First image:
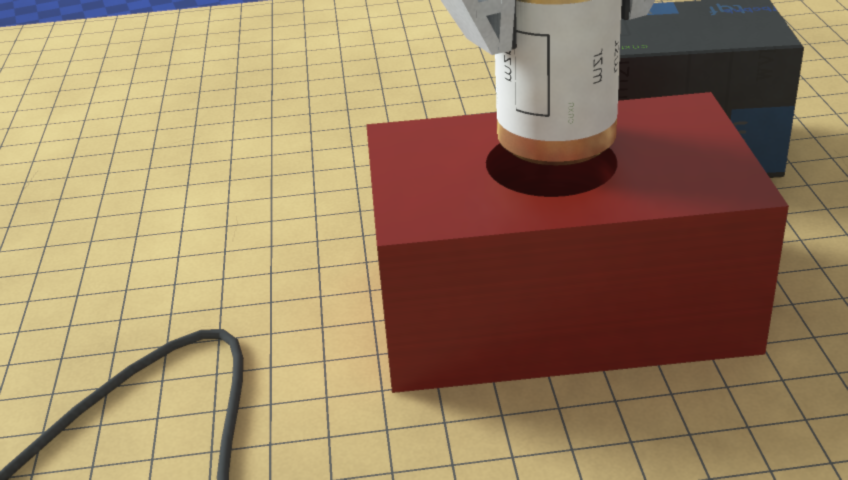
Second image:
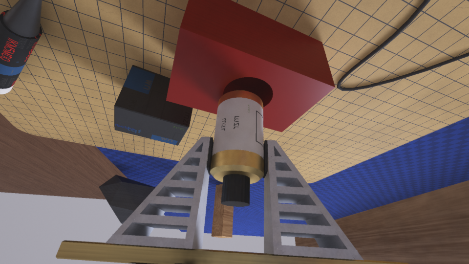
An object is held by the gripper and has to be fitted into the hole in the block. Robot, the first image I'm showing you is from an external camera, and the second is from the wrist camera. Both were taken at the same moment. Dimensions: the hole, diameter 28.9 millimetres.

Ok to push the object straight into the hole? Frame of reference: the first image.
Not yet. Tilt the object's back end 2.2° toward the camera, pivoting on its leading end. Shift the object 1.2 mm left and 5.7 mm toward the camera. Then slide it straight in.
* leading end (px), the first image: (556, 141)
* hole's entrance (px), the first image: (551, 161)
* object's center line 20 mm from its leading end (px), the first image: (556, 57)
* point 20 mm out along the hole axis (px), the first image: (551, 79)
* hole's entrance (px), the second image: (247, 95)
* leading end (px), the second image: (240, 102)
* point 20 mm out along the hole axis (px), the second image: (247, 124)
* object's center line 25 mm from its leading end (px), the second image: (238, 139)
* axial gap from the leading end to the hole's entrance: 1.9 mm
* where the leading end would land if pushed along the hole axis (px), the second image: (240, 100)
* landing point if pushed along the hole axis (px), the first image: (556, 149)

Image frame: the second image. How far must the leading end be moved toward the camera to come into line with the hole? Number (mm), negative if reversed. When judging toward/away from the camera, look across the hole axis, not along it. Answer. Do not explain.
4.0

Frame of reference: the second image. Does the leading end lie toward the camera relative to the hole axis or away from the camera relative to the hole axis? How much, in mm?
4.0 mm away
